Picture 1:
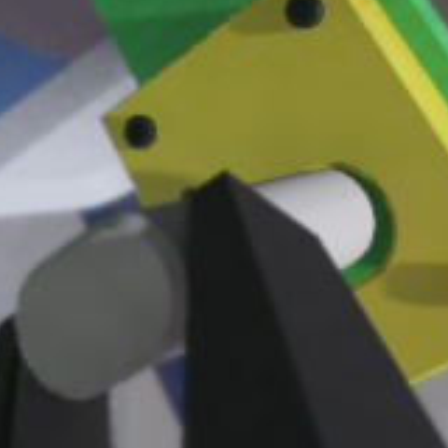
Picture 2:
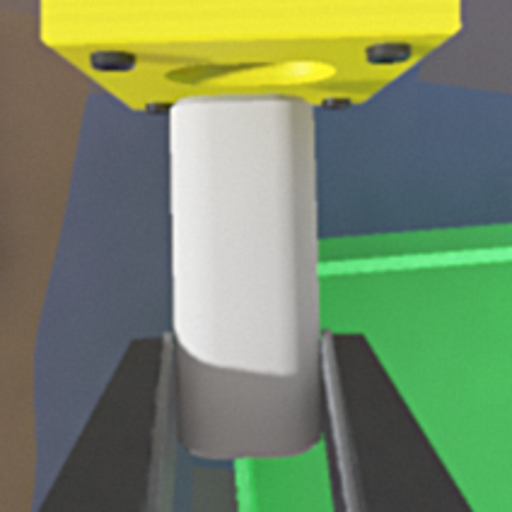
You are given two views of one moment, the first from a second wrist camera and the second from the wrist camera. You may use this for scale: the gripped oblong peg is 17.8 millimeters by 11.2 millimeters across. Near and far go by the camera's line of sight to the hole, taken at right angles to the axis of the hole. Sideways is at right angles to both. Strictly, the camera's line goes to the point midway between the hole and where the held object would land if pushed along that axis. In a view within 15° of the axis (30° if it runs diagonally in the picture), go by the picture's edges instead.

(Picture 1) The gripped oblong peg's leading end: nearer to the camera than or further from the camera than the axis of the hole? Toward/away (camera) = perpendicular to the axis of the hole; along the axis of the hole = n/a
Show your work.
Picture 1: tip at (306, 230), hole at (314, 238)
Picture 2: tip at (241, 101), hole at (249, 74)
Let g be the gap along the axis, d the offset away from picture 1's camera, and s the offset downward in picture 1
s ≈ -1.1 mm
In picture 1 it looks 0.5 mm out along the axis: 0.42 g + 0.91 d + 0.01 s = 0.5
In picture 2 it looks 3.2 mm out along the axis: 0.98 g + 0.04 d - 0.18 s = 3.2
Solving: g = 3.1 mm, d = -0.9 mm
Answer: nearer
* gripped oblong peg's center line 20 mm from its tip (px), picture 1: (225, 260)
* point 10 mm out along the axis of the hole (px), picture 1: (278, 251)
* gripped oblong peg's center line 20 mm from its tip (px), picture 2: (245, 260)
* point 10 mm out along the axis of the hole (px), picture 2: (251, 154)
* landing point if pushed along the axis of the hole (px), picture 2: (241, 76)
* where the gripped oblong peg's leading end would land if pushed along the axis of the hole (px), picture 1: (316, 227)

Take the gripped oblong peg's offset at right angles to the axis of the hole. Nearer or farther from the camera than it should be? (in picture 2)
farther

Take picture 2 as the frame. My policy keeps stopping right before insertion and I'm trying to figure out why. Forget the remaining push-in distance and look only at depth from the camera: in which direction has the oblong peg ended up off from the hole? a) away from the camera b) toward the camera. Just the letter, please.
a
